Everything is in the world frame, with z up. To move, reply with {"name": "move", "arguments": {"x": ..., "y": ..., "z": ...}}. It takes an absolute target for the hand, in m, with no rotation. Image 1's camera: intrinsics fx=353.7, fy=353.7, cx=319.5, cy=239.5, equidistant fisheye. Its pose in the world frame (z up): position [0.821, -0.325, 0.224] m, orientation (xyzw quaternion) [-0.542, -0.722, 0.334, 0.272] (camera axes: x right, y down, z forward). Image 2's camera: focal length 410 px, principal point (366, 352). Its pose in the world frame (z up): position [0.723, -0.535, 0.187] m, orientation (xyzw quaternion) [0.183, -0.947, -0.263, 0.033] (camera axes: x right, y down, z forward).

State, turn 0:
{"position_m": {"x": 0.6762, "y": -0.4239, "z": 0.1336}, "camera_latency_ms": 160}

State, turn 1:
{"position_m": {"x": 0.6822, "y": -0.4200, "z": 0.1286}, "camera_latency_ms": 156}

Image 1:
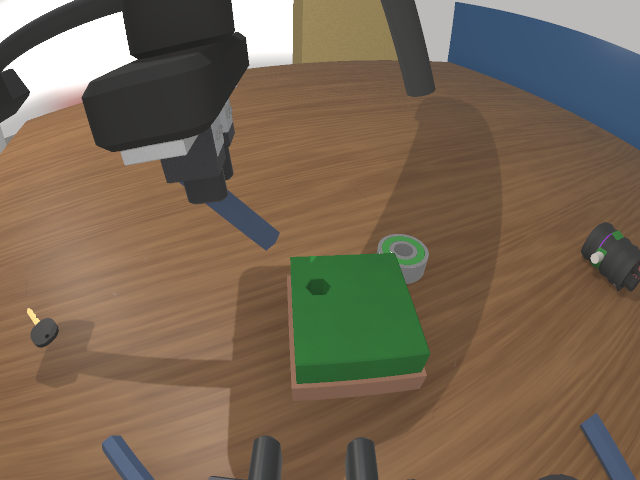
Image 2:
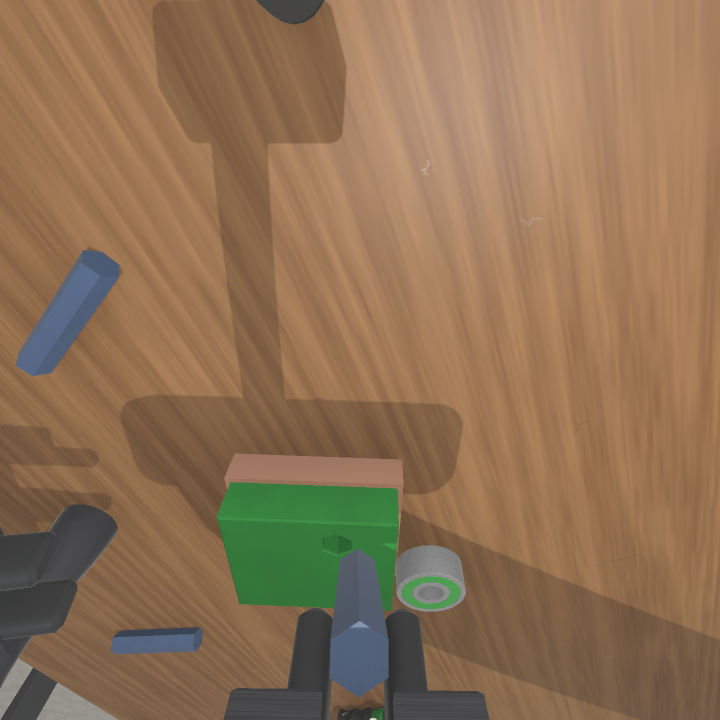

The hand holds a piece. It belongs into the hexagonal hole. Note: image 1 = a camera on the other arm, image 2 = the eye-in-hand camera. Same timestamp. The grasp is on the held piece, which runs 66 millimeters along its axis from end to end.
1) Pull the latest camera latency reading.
156 ms
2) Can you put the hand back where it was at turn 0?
{"name": "move", "arguments": {"x": 0.6762, "y": -0.4239, "z": 0.1336}}
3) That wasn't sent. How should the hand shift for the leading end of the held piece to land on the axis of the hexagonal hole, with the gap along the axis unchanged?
{"name": "move", "arguments": {"x": 0.6831, "y": -0.3900, "z": 0.1286}}
